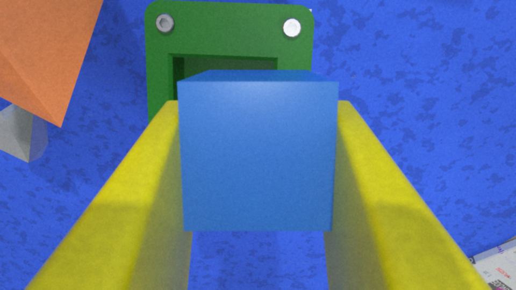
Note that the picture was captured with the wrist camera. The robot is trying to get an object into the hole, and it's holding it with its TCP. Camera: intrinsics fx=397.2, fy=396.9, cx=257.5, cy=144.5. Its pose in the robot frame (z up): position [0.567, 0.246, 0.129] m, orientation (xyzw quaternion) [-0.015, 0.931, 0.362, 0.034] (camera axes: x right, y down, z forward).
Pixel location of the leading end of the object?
(257, 118)

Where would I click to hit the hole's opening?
(221, 109)

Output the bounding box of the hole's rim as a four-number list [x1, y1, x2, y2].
[171, 57, 273, 160]

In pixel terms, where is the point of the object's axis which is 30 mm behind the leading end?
(257, 146)

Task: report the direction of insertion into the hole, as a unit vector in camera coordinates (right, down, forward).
[0.06, -0.27, 0.96]

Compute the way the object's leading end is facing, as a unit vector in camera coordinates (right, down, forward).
[0.00, -0.23, 0.97]

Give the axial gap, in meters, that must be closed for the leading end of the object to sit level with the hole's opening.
Hard to tell from nearly end-on: roughly 0.0000 to 0.0120 m. A side view would settle it.

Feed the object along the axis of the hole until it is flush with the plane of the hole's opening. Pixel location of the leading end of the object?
(259, 111)

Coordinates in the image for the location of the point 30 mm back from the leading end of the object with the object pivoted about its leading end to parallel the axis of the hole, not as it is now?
(246, 153)

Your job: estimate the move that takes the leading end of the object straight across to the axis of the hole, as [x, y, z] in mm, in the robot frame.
[10.2, 0.0, 0.0]

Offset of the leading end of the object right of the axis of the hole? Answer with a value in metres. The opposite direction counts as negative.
0.0102

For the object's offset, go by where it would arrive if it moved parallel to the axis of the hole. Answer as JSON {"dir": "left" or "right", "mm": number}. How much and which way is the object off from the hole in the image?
{"dir": "right", "mm": 10.2}

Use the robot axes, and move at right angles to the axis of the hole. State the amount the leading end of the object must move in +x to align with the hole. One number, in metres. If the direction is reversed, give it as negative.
0.0102

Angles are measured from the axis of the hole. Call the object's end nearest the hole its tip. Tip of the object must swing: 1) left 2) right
2

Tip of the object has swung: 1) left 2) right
1

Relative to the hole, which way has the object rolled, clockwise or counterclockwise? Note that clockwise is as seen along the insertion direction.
counterclockwise

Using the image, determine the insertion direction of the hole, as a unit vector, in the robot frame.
[0.00, 0.45, -0.89]

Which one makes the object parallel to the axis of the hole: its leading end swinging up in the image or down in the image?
up

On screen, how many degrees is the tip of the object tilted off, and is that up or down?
2°, down

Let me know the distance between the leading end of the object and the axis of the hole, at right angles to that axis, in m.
0.0102 m
